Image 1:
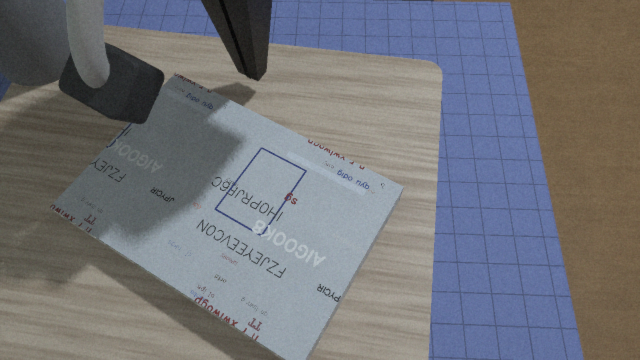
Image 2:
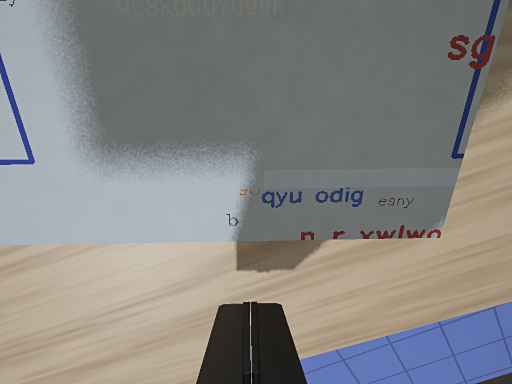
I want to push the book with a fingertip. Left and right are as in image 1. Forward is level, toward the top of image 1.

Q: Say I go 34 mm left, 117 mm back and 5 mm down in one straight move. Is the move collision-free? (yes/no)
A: no
